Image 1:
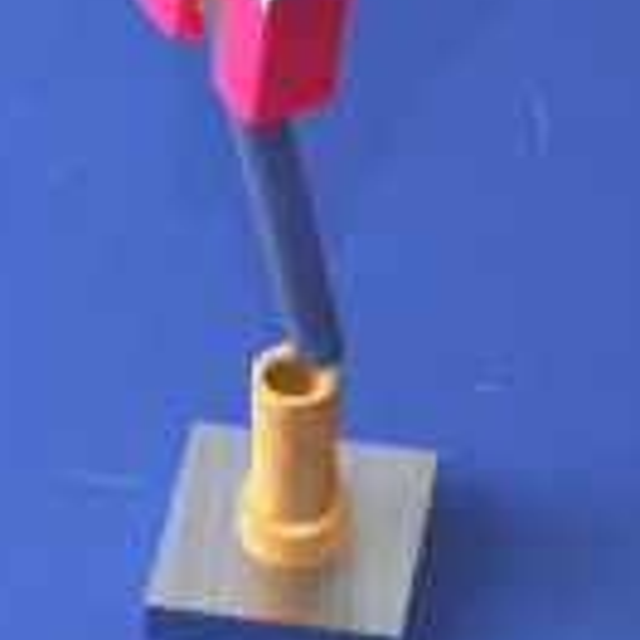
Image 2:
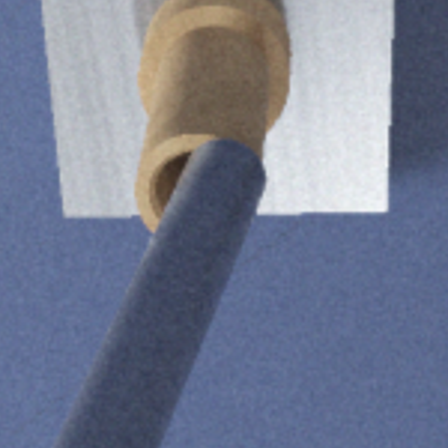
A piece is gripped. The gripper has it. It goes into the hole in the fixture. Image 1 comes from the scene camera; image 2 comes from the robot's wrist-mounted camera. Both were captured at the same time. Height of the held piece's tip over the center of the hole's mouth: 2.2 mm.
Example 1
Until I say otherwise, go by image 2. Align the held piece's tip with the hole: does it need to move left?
Yes

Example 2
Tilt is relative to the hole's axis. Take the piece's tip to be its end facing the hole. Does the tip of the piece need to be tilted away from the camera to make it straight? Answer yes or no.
yes

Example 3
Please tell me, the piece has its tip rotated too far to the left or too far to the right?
Too far to the right.

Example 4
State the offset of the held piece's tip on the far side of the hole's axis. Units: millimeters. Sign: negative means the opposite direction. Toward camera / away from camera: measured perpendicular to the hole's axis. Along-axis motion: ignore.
-3

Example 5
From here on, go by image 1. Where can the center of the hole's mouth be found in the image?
(294, 374)

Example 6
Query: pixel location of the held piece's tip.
(319, 351)

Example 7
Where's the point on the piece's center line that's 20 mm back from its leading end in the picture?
(293, 249)

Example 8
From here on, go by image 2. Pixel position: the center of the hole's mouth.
(196, 193)

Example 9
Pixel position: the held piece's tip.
(226, 176)

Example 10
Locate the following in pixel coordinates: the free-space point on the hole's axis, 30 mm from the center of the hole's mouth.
(170, 370)

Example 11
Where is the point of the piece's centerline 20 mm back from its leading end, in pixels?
(172, 299)

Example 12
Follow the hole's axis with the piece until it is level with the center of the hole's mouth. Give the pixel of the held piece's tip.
(227, 165)

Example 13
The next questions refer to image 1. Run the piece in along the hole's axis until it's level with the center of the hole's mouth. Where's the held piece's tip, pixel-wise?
(319, 363)

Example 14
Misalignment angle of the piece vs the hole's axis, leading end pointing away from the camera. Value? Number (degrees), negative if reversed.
1
